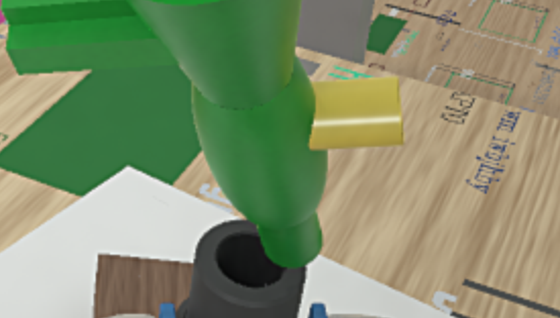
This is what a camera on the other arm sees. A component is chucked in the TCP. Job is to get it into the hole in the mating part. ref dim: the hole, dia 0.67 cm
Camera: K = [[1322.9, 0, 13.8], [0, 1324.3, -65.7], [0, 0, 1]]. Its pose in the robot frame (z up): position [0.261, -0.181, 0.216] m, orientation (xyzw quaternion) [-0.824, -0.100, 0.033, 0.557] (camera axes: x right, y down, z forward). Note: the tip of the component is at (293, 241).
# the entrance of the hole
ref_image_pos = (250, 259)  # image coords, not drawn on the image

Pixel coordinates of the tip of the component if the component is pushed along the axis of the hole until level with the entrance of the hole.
(289, 259)
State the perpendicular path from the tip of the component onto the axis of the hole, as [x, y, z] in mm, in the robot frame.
[-3.8, -0.8, -0.2]
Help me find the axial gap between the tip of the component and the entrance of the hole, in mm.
2.6 mm
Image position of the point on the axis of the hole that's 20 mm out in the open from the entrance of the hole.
(275, 114)
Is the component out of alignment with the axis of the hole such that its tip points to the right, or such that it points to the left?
right
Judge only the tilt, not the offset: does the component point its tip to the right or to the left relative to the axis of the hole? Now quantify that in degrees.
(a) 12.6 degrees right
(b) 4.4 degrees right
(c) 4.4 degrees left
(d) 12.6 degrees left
a
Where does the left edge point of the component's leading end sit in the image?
(263, 237)
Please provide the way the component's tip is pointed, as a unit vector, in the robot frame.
[0.24, 0.49, -0.84]
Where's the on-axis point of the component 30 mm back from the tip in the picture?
(244, 72)
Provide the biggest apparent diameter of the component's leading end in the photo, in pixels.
61 px
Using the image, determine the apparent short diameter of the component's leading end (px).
54 px
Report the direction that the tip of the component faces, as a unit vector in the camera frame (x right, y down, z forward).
[0.29, 0.63, 0.72]
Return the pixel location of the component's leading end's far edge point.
(295, 214)
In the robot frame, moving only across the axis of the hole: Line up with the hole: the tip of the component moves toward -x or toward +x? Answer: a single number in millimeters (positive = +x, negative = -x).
-3.8
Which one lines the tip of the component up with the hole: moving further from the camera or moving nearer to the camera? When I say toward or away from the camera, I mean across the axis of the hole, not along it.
nearer
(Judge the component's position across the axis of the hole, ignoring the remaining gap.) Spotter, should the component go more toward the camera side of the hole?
Yes
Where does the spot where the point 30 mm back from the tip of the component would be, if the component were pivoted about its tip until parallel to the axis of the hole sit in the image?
(338, 6)
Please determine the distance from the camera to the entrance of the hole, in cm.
13.8 cm
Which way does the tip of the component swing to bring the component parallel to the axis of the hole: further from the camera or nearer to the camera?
nearer
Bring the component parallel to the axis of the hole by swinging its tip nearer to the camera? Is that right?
yes
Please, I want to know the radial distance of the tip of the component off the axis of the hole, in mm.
3.9 mm
